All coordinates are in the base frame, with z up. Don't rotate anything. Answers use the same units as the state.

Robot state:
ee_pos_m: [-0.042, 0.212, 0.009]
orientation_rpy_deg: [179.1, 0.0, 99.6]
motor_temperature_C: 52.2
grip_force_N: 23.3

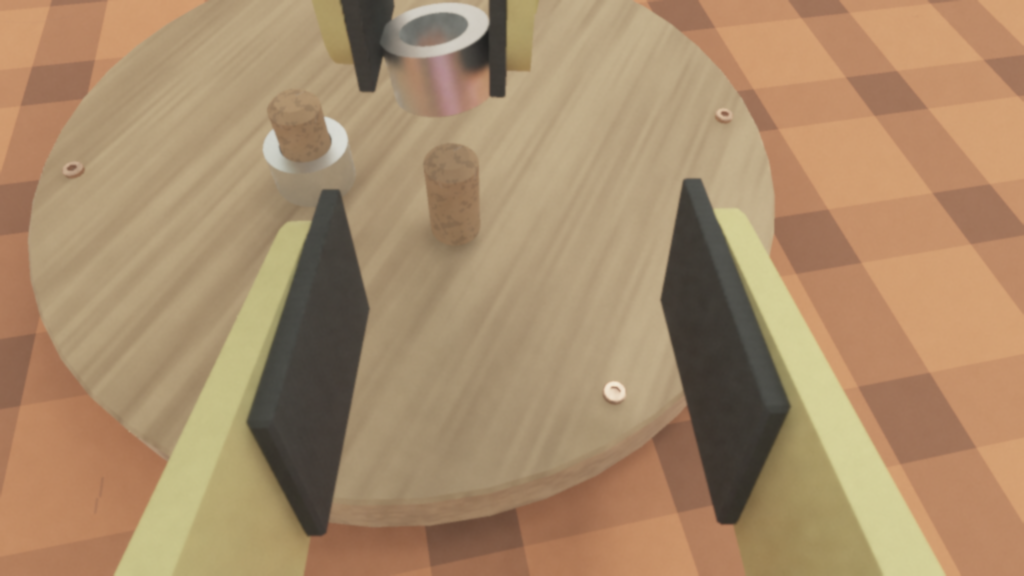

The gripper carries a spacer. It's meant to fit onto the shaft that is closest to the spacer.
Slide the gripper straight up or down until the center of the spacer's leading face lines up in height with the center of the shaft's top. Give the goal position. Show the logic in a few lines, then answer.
Now at [-0.042, 0.212, 0.009]
Move by [0.000, 0.000, -0.013]
x: -0.042 + 0.000 = -0.042
y: 0.212 + 0.000 = 0.212
z: 0.009 - 0.013 = -0.004
Final answer: [-0.042, 0.212, -0.004]
